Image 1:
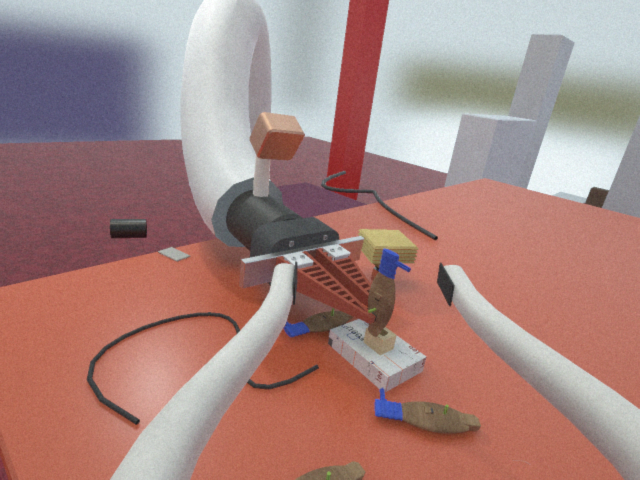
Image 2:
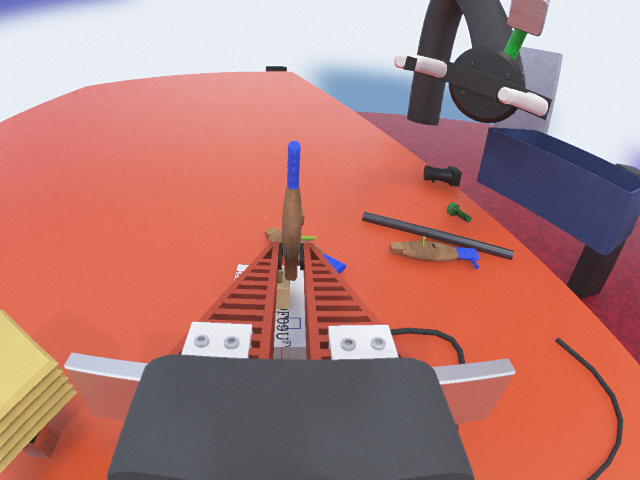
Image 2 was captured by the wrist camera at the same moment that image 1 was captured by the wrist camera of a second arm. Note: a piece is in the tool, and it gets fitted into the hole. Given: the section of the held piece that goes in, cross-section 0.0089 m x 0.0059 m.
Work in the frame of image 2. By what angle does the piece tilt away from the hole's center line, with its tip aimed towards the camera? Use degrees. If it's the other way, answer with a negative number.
0

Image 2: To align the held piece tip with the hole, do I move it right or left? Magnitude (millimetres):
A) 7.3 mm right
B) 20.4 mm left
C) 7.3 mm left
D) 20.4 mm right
C

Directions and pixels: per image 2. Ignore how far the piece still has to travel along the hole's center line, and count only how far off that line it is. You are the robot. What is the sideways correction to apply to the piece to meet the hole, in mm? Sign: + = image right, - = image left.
-7.3 mm
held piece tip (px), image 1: (374, 334)
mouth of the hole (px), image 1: (381, 331)
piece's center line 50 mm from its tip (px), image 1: (387, 269)
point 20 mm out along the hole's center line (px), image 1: (386, 306)
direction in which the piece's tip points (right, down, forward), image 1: [-0.12, 0.92, 0.38]
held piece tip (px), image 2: (290, 276)
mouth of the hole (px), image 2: (275, 276)
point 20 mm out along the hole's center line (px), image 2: (274, 240)
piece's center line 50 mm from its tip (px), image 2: (293, 175)
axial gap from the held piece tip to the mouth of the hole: 0.2 mm
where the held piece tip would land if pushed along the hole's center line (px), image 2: (290, 277)
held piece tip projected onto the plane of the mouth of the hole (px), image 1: (374, 334)

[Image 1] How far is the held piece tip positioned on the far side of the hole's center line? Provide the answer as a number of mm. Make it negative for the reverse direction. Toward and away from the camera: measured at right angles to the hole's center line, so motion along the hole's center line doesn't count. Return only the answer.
-5.9

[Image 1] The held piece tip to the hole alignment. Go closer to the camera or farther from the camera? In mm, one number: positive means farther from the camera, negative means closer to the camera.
5.9

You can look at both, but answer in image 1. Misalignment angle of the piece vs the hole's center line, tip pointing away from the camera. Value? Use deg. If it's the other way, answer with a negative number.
0
